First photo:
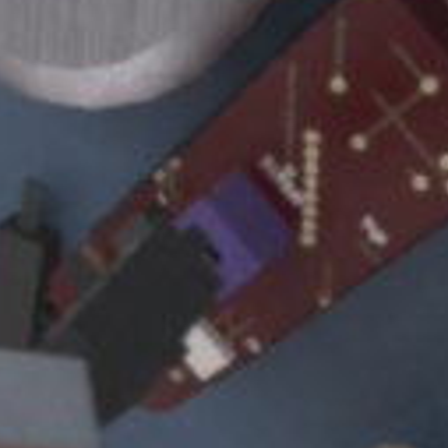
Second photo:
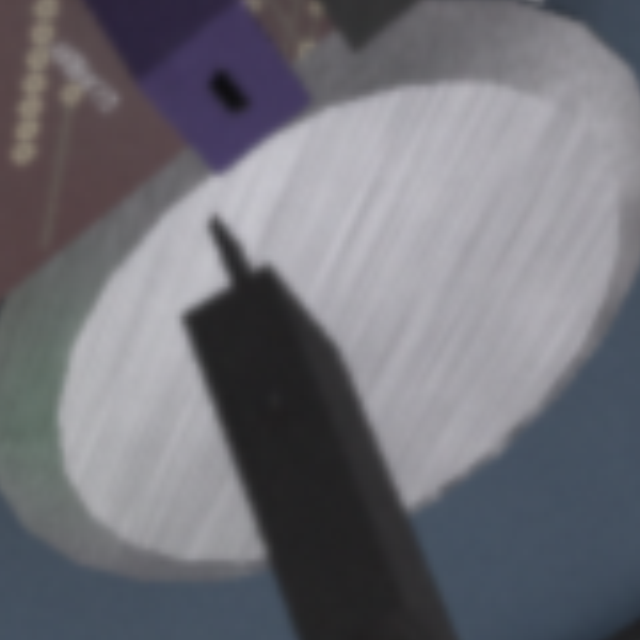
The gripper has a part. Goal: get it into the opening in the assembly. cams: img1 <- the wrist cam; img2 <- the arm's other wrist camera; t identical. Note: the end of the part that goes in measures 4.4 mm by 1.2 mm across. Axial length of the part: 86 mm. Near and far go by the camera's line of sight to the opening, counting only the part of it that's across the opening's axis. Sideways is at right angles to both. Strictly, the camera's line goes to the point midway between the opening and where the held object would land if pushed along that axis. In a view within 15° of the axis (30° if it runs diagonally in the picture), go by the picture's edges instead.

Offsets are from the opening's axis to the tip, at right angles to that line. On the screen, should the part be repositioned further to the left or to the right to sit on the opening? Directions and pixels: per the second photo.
It should be repositioned further to the right.
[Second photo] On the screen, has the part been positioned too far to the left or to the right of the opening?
It has been positioned too far to the left.
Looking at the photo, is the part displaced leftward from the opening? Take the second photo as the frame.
Yes
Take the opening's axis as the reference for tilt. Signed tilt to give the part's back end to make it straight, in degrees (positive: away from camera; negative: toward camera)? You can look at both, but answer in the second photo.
+6°
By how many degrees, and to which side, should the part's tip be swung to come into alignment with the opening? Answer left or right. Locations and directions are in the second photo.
8 degrees, left
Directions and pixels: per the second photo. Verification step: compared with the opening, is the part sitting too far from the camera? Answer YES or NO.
YES
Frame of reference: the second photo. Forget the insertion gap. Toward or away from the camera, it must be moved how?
Toward the camera
